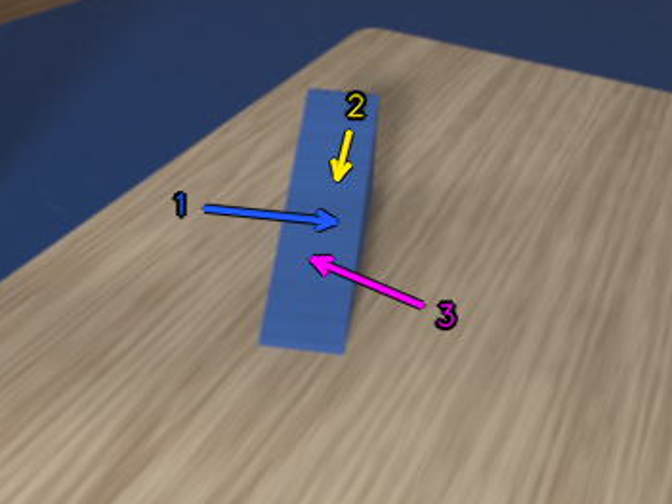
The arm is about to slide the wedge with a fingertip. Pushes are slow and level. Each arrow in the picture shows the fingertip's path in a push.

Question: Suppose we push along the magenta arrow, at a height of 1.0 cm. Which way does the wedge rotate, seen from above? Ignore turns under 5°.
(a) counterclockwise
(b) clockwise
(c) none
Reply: b

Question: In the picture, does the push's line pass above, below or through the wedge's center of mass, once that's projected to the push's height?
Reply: Below it

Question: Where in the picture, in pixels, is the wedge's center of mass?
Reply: (329, 205)

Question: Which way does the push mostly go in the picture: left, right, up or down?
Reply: left
